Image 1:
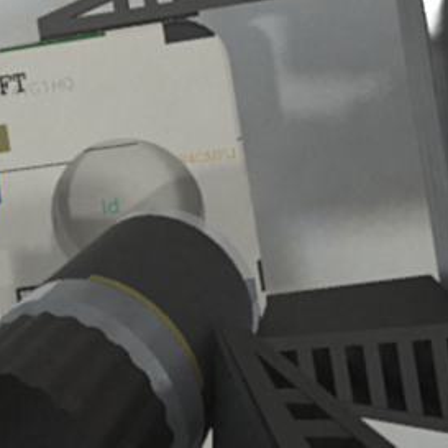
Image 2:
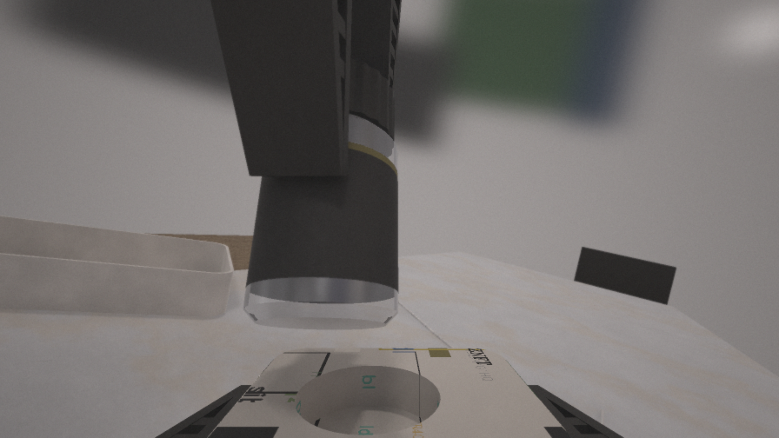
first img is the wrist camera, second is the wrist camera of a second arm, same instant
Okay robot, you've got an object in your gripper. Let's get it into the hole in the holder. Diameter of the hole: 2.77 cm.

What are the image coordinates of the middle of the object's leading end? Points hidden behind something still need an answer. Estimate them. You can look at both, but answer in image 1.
(175,287)

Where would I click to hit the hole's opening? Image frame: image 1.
(127,214)

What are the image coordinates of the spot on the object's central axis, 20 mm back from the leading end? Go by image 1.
(125,350)

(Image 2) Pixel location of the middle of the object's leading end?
(322,324)

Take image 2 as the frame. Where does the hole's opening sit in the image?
(368,393)

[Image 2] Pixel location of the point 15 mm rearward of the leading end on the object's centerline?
(327,242)

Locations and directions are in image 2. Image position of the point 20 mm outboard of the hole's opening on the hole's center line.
(368,290)

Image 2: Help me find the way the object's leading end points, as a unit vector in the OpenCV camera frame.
[0.00, 0.93, -0.36]

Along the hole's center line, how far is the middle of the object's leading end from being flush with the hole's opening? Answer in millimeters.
15.3 mm

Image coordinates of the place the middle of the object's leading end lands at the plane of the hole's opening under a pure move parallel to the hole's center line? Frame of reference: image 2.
(322,412)

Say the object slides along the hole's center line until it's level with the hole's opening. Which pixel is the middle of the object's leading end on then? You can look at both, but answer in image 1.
(173,252)

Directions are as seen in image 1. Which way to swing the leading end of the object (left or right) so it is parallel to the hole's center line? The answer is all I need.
left

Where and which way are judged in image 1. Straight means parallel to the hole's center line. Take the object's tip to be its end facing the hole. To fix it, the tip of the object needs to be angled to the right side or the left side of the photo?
It needs to be angled to the left side.

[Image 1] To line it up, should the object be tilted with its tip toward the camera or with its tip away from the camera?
Tilt it 4° with its tip away from the camera.

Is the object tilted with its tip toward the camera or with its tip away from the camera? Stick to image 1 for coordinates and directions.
It's tilted 4° with its tip toward the camera.

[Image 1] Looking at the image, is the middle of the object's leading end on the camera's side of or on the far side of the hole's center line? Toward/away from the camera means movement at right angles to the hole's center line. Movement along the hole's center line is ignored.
far side

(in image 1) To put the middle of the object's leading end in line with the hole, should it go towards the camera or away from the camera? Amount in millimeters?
6.3 mm towards
